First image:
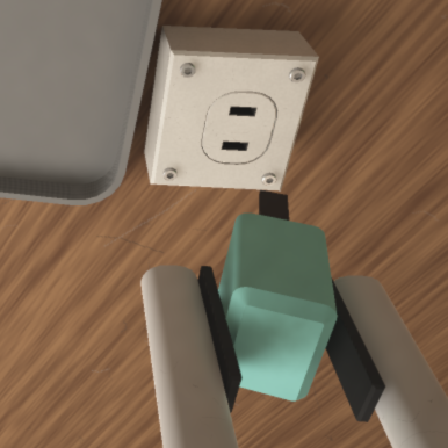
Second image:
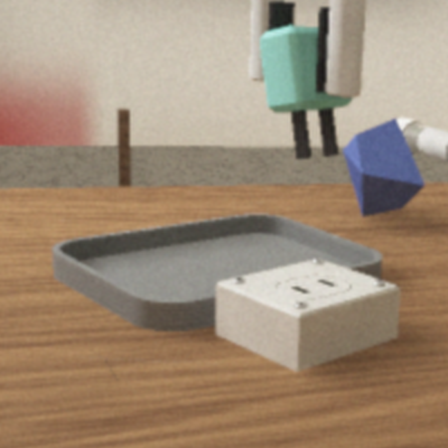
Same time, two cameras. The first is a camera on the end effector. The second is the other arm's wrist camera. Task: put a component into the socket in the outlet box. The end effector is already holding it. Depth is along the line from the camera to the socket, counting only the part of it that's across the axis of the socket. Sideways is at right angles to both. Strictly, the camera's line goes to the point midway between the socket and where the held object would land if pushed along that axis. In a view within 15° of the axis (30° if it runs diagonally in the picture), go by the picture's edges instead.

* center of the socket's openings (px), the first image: [238, 129]
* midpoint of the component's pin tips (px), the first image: [267, 214]
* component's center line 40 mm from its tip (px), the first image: [270, 340]
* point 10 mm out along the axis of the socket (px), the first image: [246, 146]
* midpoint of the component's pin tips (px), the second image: [317, 157]
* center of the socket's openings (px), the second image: [314, 286]
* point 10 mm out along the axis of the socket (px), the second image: [315, 259]
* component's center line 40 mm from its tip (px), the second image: [303, 40]
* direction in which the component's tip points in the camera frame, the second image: [0.11, 0.99, 0.10]
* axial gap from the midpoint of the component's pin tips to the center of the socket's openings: 45.1 mm
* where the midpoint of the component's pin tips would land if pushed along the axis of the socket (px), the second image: [312, 281]
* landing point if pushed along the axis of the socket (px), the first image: [226, 119]
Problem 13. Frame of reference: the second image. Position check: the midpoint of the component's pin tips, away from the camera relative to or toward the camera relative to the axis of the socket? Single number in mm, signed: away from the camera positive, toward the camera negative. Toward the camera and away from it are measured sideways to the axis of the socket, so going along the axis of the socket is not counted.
+5.2
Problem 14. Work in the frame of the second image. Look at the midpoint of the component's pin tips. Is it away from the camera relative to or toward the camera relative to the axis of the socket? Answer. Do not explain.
away
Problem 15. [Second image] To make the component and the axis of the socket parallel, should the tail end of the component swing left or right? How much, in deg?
right, 9.6°
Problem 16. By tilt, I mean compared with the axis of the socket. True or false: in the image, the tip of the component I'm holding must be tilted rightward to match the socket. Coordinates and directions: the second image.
False
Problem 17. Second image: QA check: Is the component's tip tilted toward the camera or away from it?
The tip is tilted 10.9° toward the camera.
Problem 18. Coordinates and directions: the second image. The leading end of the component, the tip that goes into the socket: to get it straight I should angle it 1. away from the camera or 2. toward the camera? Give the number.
1
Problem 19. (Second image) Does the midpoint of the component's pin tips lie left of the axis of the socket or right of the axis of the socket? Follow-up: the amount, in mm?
left, 0.7 mm
